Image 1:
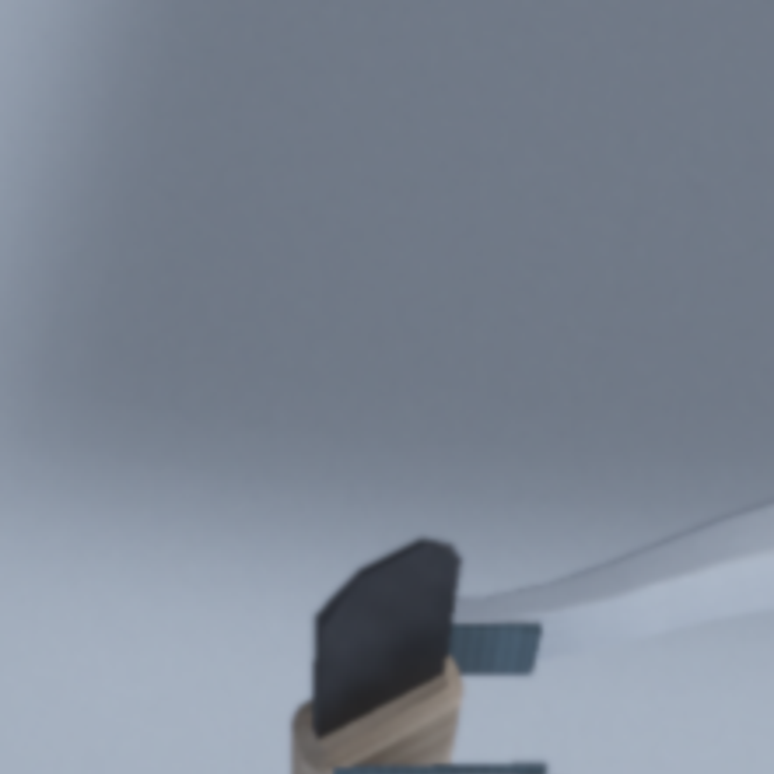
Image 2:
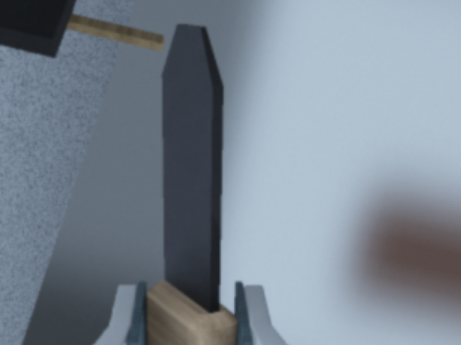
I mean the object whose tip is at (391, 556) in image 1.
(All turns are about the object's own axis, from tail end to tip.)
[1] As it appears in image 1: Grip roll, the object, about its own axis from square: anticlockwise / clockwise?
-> Anticlockwise
